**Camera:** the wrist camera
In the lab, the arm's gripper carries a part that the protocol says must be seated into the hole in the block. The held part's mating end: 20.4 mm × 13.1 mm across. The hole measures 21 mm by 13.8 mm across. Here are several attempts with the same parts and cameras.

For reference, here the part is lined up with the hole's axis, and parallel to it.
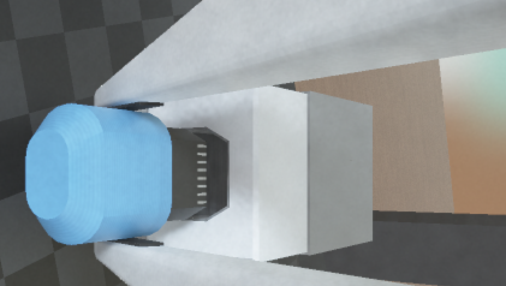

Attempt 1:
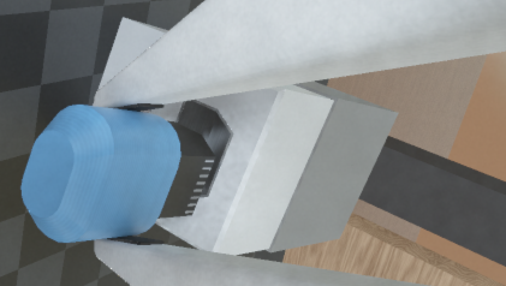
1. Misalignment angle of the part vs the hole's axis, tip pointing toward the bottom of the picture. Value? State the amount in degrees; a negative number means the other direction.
0.0
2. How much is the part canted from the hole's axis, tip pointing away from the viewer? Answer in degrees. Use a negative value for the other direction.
0.0
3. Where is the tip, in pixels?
(181,174)

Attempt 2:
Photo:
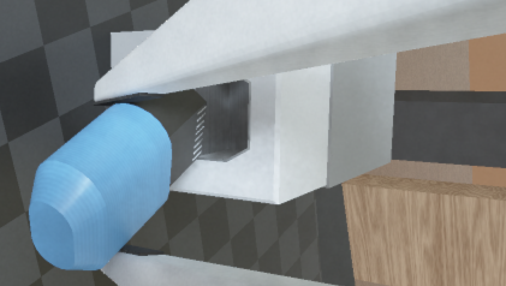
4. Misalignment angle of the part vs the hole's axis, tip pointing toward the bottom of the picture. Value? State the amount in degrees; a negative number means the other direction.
-23.4
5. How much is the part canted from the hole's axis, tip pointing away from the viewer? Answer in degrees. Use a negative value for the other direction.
-5.8
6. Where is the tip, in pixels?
(178,118)

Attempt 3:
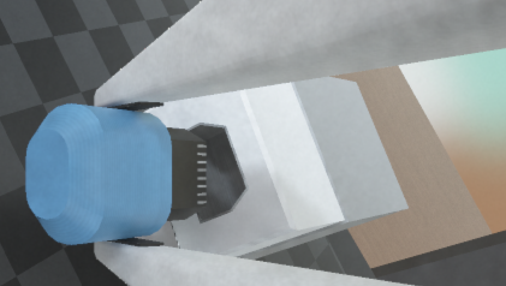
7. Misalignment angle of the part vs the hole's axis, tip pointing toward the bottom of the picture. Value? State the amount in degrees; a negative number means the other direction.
1.7
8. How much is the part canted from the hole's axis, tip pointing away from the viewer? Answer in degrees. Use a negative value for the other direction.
1.0
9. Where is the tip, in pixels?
(181,174)

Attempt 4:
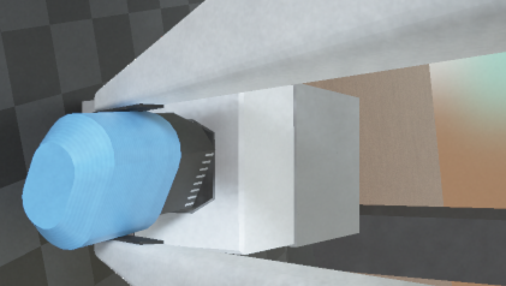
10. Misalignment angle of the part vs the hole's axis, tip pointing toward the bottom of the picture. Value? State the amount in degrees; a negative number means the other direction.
-4.9
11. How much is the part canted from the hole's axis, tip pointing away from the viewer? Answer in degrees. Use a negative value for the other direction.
-0.4
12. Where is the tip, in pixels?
(180,165)

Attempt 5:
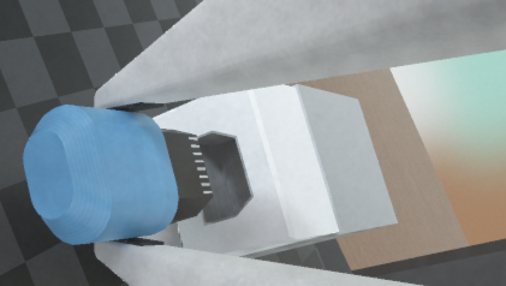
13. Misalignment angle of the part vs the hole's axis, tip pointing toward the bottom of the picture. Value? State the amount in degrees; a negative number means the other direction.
-0.1
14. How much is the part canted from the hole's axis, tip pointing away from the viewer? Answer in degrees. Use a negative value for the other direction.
0.2
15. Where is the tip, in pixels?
(181,173)
